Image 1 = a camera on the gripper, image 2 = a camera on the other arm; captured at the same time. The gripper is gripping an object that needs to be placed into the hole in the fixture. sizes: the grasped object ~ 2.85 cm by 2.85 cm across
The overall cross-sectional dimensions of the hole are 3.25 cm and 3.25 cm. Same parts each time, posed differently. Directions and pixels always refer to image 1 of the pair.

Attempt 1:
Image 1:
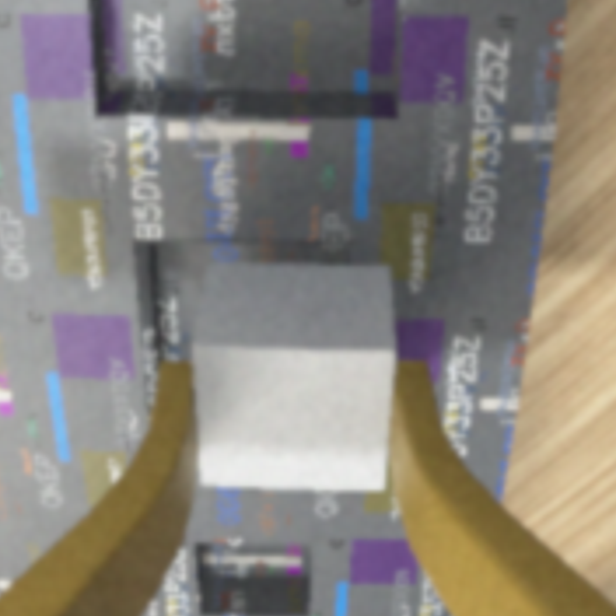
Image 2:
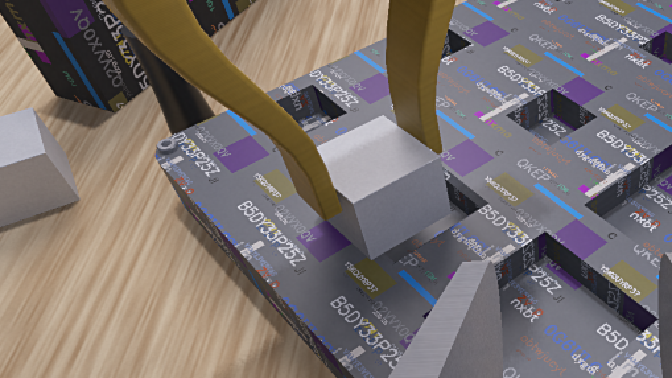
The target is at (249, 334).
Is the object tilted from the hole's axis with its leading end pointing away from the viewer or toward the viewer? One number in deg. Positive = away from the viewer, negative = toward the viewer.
-3

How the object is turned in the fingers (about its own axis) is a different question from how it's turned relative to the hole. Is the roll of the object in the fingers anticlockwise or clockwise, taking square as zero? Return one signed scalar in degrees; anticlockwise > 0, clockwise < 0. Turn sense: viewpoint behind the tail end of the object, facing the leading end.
0

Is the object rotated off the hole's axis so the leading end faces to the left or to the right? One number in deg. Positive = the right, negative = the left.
2

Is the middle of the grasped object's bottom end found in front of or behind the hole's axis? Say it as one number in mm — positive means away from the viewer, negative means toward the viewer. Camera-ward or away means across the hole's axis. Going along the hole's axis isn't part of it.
-1.1
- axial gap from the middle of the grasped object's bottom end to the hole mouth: 1.4 mm

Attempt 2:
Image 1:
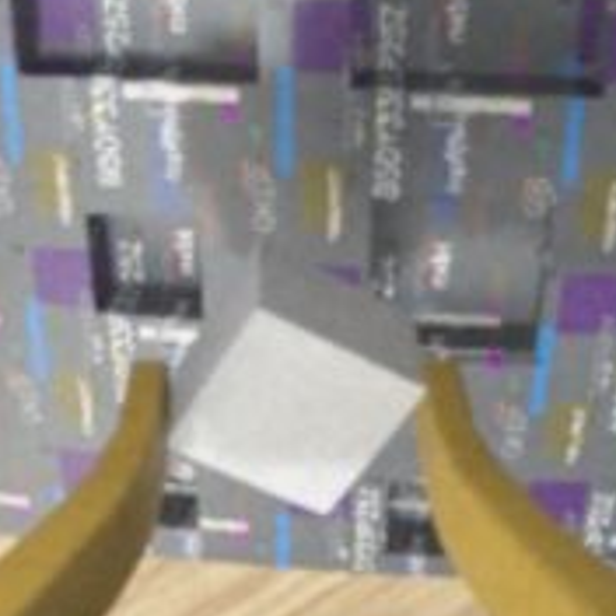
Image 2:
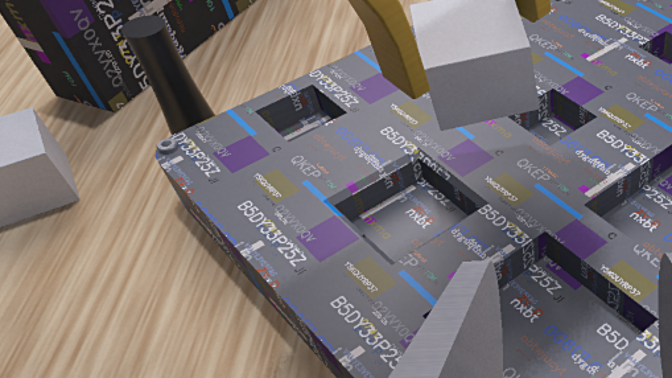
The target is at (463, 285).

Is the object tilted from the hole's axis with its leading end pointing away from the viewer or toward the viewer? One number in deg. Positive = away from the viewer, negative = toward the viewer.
1

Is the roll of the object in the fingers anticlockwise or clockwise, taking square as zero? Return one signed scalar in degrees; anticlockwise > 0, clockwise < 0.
-30

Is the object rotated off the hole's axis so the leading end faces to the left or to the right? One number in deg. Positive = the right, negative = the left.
-7

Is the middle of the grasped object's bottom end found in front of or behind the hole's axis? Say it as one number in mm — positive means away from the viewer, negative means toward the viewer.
-5.4
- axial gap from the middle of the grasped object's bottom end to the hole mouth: 29.9 mm

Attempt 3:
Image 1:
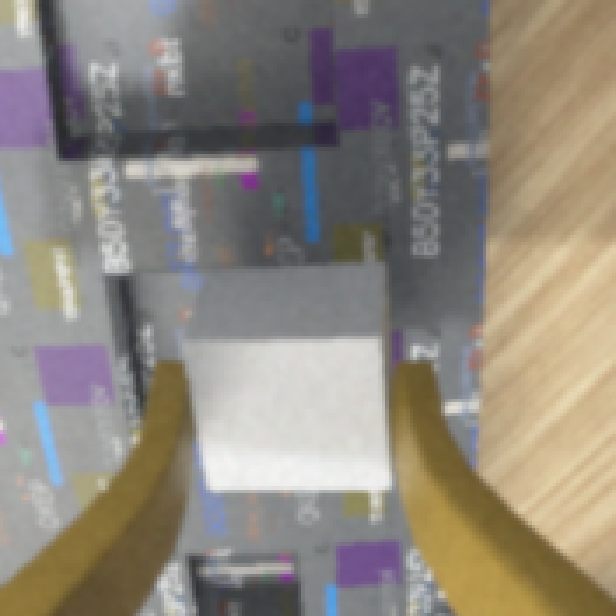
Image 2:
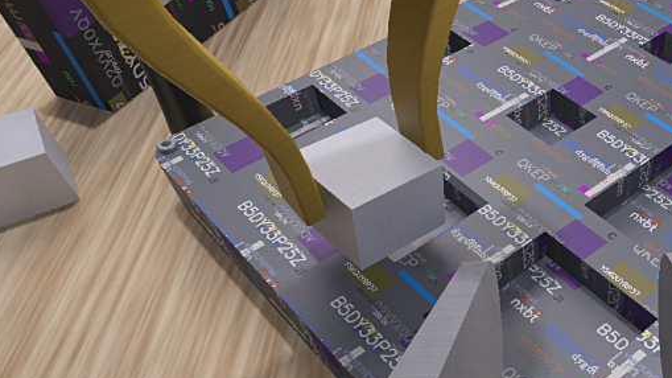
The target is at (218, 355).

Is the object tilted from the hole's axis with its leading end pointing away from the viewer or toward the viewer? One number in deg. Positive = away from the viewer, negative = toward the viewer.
0

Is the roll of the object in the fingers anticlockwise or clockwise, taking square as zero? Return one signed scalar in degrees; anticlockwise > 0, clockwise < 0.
6

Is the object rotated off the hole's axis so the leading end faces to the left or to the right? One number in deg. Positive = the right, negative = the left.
7

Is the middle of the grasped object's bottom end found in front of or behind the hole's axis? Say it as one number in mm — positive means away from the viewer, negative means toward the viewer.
-9.6
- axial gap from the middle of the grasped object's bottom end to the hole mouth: 8.9 mm

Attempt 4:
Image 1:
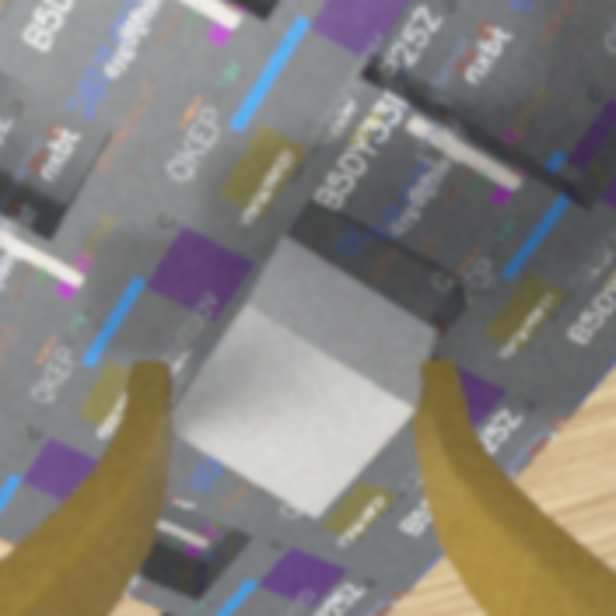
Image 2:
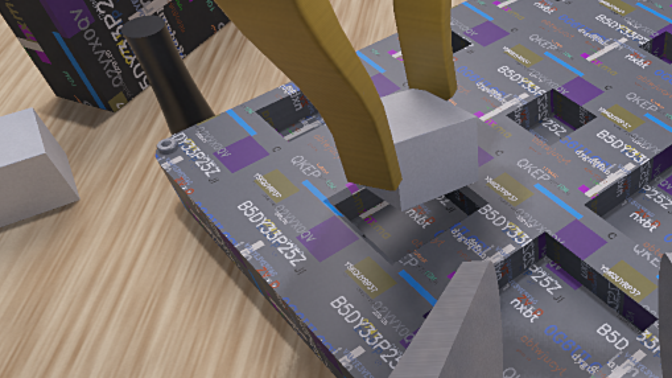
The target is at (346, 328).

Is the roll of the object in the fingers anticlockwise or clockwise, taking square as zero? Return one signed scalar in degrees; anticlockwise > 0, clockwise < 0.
-29

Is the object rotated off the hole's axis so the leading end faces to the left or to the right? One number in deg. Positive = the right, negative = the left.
14

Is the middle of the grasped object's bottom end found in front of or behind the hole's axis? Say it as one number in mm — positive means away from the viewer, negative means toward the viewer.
-1.5
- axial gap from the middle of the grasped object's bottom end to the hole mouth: 5.3 mm

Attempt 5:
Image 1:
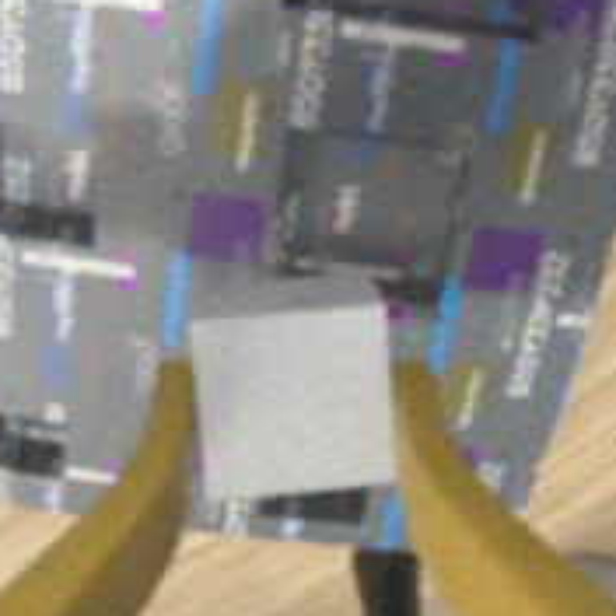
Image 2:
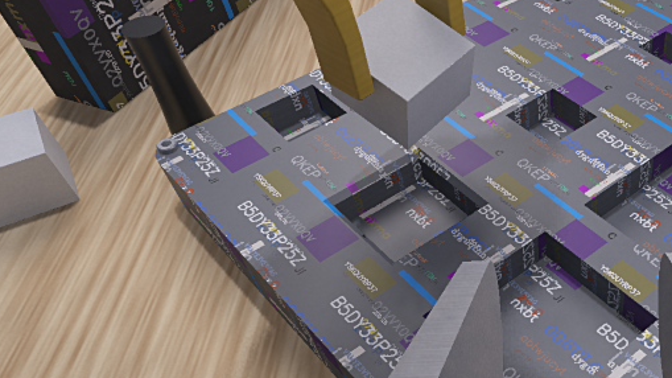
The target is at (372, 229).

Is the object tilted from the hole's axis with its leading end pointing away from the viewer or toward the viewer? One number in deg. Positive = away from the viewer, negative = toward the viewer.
16

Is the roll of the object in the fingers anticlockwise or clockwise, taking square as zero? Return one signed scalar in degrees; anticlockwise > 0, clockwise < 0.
5

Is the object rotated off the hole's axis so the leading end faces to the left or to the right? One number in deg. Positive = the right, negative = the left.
-4

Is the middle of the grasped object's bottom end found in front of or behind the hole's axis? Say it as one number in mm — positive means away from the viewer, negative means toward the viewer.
9.9
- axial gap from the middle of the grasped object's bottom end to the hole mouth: 25.1 mm

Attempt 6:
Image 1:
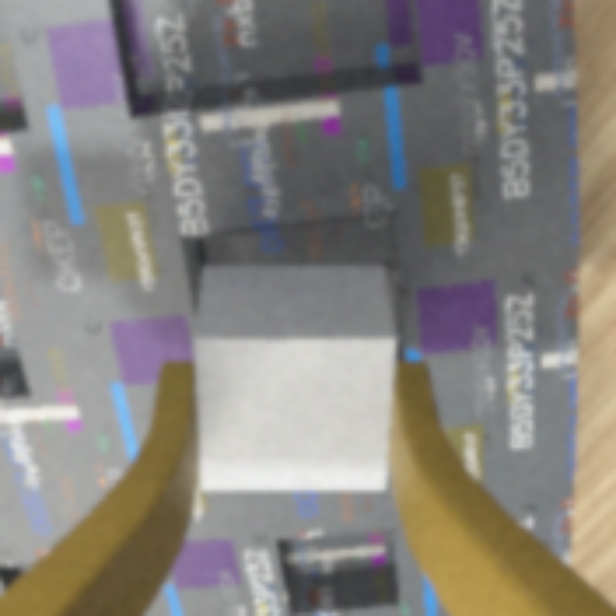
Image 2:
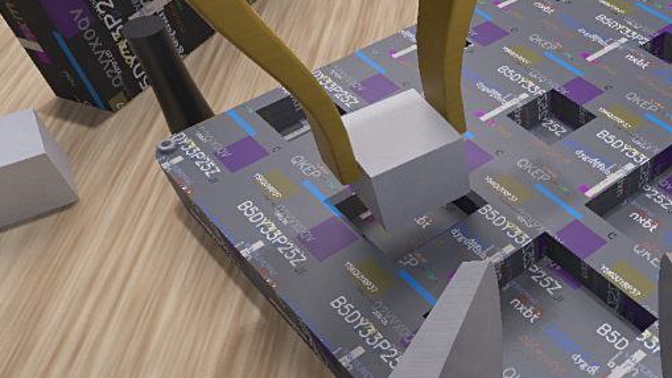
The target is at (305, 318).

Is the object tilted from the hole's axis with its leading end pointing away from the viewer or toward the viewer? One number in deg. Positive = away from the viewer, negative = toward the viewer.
0

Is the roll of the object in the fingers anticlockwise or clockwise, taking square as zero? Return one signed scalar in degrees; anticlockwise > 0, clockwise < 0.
0

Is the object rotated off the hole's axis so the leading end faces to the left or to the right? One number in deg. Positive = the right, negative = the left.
0

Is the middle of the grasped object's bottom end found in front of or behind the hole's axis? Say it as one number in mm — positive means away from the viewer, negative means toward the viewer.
1.7
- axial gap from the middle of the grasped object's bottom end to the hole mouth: 4.5 mm
